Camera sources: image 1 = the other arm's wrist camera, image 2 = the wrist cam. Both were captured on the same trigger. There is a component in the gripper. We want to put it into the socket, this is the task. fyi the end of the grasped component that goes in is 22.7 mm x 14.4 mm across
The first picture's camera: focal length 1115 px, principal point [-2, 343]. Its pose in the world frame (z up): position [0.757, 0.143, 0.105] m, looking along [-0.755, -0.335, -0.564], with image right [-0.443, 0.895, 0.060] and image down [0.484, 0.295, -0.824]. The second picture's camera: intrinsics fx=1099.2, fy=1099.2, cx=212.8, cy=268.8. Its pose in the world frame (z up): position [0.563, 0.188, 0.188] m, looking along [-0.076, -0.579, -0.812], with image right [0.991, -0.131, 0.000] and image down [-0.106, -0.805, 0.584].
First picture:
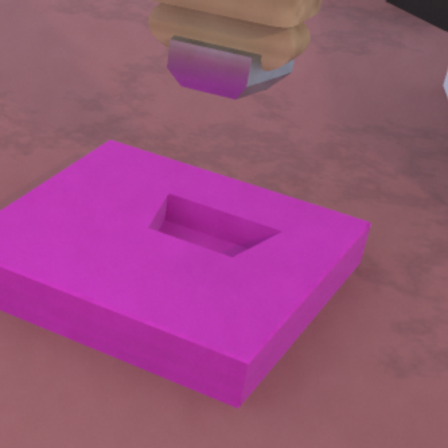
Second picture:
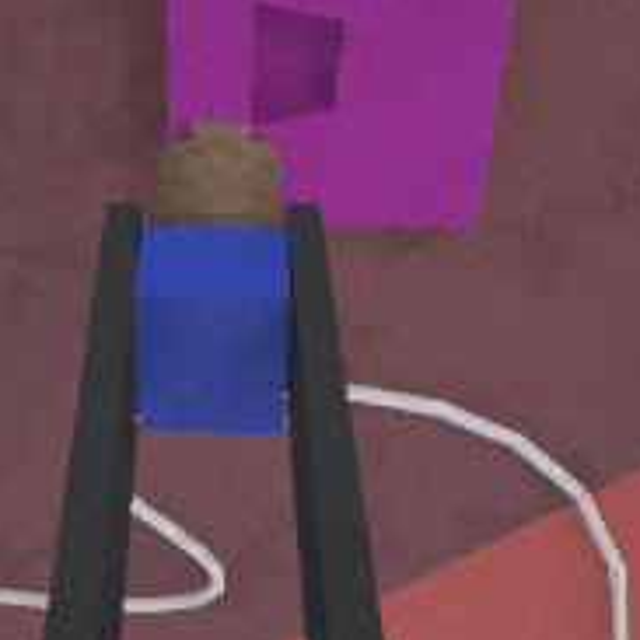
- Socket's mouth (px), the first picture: [207, 226]
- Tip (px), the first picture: [218, 86]
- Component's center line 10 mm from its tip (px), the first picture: [227, 34]
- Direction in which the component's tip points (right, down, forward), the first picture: [-0.05, 0.85, 0.52]
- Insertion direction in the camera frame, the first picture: [-0.06, 0.82, 0.56]
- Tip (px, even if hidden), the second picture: [223, 166]
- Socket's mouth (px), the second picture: [297, 66]
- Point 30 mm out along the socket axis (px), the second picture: [308, 148]
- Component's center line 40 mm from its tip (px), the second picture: [214, 320]
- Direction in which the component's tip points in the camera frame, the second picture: [0.04, -0.61, 0.79]
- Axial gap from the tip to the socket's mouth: 22.1 mm
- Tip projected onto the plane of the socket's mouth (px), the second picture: [222, 105]
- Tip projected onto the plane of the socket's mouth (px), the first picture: [200, 190]
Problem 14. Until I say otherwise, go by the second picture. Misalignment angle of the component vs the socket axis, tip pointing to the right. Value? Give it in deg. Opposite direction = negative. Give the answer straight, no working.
2
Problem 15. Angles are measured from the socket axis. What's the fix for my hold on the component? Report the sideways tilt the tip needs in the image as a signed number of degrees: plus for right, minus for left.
-2°
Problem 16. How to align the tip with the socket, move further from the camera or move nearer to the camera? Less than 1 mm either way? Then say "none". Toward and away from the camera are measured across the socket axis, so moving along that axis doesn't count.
Nearer
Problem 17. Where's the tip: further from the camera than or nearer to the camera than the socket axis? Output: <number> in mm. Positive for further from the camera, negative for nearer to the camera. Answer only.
6.6
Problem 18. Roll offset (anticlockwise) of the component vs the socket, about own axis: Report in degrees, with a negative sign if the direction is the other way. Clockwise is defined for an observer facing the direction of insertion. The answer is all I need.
0
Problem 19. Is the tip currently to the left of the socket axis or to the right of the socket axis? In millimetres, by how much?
Left, 14.1 mm
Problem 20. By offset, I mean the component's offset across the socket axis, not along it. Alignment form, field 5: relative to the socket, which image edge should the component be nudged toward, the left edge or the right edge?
Right edge
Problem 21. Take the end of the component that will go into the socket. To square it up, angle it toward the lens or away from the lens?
Away from the lens
